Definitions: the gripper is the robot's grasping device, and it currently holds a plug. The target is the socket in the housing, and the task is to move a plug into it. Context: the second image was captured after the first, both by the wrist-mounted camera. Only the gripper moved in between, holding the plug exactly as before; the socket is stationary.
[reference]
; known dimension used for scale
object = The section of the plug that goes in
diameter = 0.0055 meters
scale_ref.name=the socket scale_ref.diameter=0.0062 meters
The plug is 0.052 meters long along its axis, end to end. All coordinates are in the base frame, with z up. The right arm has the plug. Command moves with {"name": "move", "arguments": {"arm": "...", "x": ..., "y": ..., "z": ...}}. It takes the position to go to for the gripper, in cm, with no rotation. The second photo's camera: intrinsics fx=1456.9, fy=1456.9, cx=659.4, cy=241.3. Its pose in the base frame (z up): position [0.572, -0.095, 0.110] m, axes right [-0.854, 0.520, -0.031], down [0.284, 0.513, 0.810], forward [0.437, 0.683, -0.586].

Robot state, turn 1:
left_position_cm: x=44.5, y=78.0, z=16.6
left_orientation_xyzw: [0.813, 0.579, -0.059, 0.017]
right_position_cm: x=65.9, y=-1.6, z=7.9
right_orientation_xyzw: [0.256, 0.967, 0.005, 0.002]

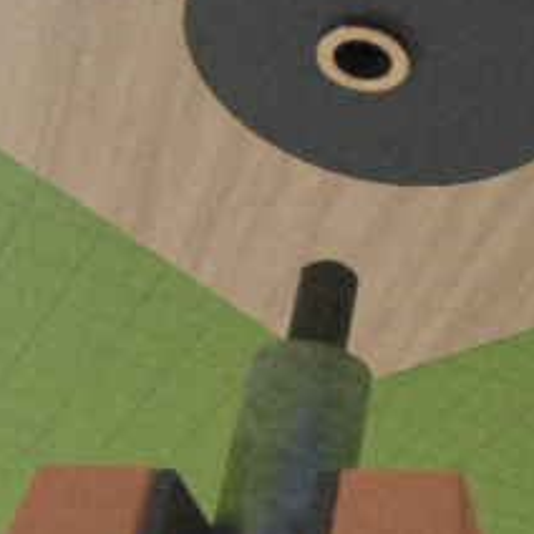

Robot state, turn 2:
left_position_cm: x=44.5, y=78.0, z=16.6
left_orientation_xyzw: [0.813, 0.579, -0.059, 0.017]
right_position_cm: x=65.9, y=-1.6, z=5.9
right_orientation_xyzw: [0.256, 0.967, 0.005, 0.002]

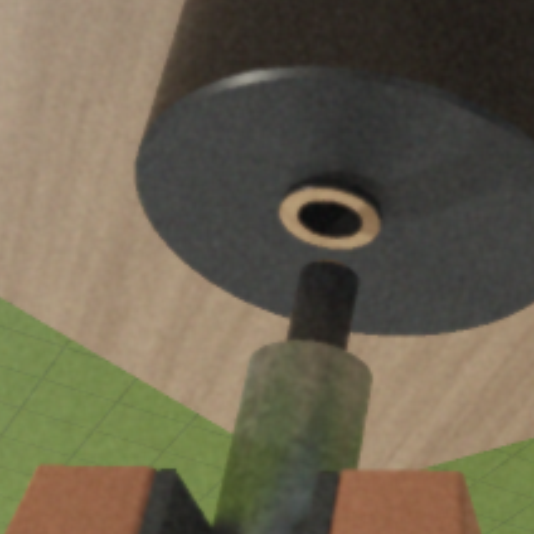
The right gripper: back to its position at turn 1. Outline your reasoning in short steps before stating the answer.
Now at x=65.9, y=-1.6, z=5.9
Move by x=0.0, y=0.0, z=2.0
x: 65.9 + 0.0 = 65.9
y: -1.6 + 0.0 = -1.6
z: 5.9 + 2.0 = 7.9
So: {"name": "move", "arguments": {"arm": "right", "x": 65.9, "y": -1.6, "z": 7.9}}

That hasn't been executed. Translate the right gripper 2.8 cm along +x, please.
{"name": "move", "arguments": {"arm": "right", "x": 68.7, "y": -1.6, "z": 5.9}}

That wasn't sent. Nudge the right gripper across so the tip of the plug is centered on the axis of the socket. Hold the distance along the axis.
{"name": "move", "arguments": {"arm": "right", "x": 65.7, "y": -1.9, "z": 5.9}}
